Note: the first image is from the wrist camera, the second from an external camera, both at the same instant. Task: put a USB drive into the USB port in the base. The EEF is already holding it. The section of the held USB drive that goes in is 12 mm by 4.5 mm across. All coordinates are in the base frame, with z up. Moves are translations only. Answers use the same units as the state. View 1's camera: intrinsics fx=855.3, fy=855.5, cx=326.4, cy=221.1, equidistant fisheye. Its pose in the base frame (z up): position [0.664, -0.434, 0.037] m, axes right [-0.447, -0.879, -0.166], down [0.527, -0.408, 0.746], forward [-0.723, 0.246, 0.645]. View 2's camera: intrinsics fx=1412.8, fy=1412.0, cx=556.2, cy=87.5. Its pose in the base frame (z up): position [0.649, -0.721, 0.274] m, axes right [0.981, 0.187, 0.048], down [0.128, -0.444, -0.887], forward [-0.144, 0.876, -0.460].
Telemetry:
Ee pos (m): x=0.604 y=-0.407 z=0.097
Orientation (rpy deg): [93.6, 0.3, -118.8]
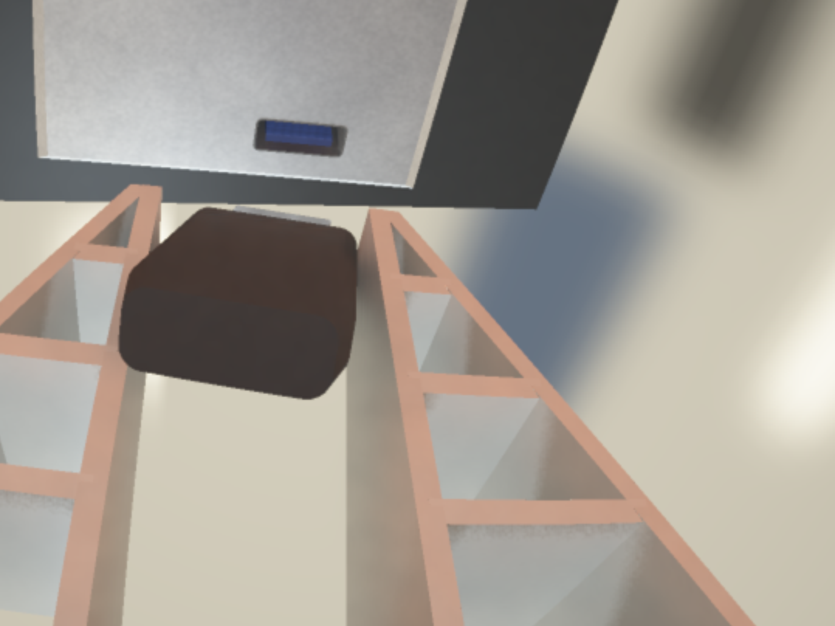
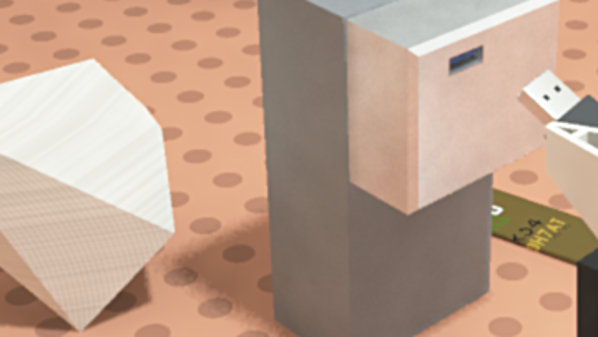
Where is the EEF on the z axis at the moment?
0.097

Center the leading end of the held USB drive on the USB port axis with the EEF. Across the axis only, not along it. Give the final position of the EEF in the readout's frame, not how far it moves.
x=0.602 y=-0.410 z=0.097
